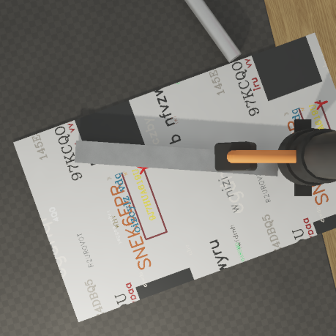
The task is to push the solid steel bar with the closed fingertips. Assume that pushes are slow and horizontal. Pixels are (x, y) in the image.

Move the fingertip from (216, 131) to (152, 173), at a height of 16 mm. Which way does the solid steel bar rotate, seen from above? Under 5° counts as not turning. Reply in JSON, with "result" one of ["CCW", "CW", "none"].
{"result": "none"}
